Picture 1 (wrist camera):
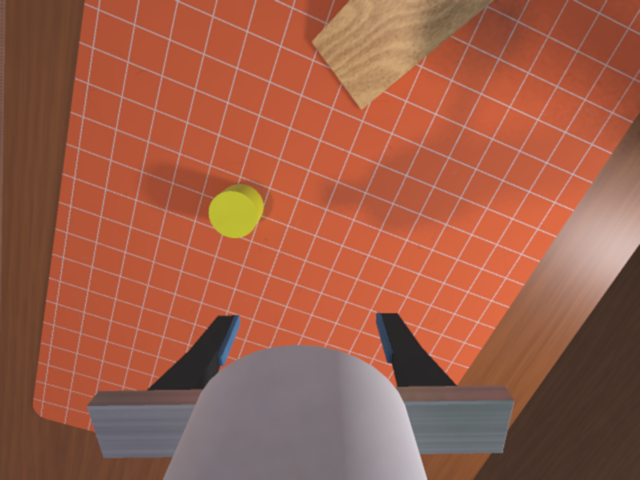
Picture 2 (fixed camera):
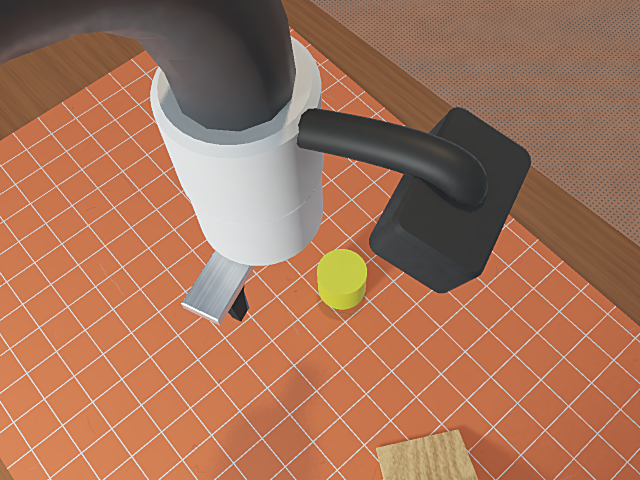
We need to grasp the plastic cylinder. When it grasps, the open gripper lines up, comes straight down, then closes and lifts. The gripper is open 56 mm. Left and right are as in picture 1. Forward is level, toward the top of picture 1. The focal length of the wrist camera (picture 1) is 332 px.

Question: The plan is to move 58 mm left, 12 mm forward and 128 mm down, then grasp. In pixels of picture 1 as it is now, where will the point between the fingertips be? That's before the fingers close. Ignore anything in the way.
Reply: [236, 210]

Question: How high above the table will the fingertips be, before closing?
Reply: 16 mm

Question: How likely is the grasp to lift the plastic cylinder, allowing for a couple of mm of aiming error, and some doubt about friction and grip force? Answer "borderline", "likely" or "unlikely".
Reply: likely

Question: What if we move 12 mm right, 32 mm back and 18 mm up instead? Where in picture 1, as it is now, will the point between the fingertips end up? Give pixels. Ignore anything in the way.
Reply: [337, 413]

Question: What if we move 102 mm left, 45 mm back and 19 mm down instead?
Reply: [111, 372]
